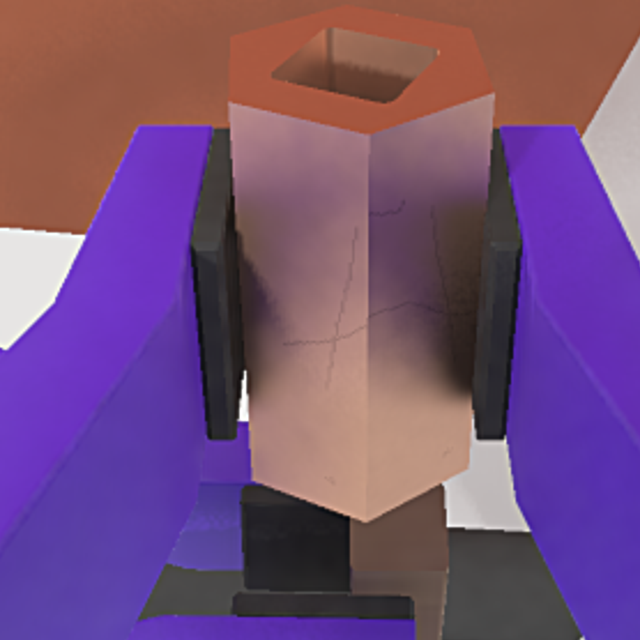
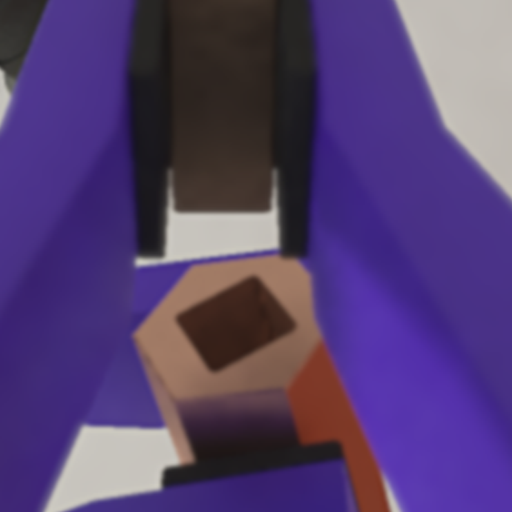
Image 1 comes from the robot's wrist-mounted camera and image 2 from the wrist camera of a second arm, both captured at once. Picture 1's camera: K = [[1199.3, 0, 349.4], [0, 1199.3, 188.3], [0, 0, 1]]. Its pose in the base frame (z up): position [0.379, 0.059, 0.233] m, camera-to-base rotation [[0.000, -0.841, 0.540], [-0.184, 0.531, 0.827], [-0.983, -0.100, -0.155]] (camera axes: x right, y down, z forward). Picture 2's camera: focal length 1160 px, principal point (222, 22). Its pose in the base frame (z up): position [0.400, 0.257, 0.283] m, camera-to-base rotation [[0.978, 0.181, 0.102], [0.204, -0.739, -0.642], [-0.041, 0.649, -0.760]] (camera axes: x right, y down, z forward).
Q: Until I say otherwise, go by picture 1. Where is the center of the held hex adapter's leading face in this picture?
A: (356, 433)

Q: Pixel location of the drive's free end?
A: (398, 525)

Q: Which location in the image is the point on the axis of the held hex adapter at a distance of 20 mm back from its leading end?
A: (356, 252)

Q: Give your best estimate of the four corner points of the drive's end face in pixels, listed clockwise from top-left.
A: (350, 482), (444, 482), (449, 570), (350, 570)

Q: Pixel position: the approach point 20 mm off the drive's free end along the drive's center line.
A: (404, 409)

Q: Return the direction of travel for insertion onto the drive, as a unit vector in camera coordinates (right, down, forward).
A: [0.01, 0.70, 0.71]

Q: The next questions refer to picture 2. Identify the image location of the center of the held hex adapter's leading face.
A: (234, 321)

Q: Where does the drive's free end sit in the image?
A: (222, 182)

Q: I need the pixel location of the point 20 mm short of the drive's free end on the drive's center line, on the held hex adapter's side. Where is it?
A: (222, 333)

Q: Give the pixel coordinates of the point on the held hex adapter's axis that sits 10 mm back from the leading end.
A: (256, 390)

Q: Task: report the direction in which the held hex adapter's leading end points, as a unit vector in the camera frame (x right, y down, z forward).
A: [-0.23, -0.84, -0.49]

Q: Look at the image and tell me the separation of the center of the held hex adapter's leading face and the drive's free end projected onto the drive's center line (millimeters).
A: 14.4

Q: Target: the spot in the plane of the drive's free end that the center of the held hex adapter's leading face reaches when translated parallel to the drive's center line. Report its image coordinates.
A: (235, 209)

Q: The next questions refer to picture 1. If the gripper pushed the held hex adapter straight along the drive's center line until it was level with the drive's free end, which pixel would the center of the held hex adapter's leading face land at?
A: (356, 514)

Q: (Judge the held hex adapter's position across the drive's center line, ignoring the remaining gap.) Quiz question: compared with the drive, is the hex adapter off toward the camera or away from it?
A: Away from it

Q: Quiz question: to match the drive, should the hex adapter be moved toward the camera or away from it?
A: Toward it

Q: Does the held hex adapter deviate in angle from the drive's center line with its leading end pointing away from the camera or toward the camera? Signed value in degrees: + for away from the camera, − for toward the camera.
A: -13

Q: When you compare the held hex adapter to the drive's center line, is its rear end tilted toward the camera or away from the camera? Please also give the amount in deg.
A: 13° away

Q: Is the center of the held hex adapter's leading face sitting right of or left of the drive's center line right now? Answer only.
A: Left

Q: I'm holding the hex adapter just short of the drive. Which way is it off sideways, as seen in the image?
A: Left.

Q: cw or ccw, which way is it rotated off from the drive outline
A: cw
